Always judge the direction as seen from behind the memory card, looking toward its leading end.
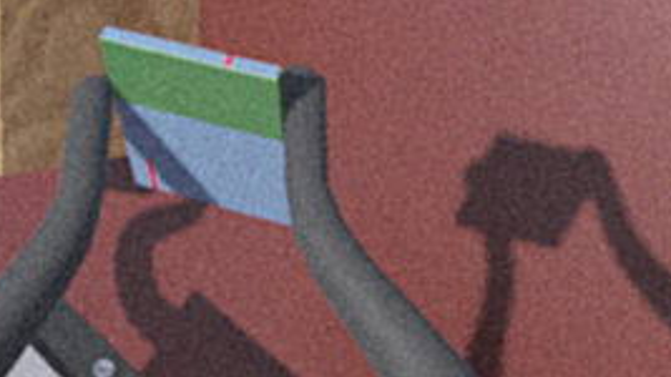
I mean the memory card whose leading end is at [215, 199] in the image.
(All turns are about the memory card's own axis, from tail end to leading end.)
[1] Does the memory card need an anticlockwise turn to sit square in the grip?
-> yes

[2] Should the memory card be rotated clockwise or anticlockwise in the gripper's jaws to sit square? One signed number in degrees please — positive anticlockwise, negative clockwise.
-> +20
